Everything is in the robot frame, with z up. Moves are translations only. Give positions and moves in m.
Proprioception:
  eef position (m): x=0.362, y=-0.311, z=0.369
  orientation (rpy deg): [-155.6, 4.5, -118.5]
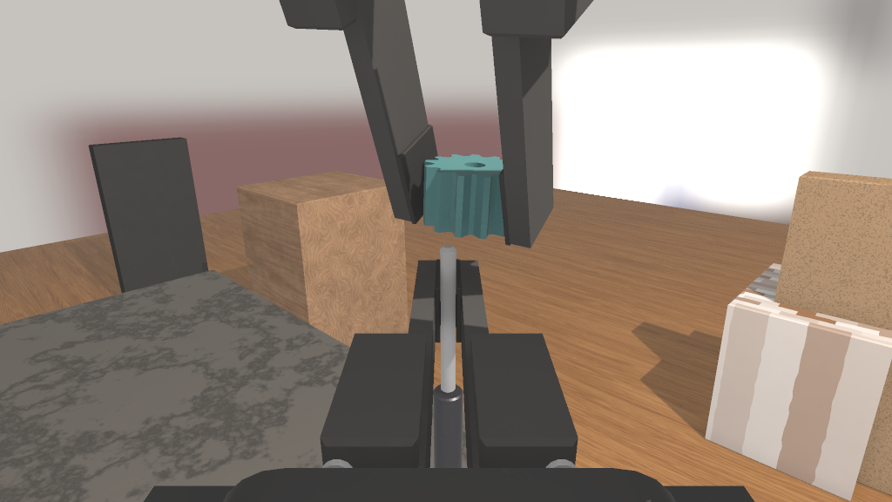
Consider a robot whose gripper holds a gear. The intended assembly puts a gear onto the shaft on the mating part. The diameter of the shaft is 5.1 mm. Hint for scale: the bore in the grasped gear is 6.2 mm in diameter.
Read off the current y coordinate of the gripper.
-0.311 m
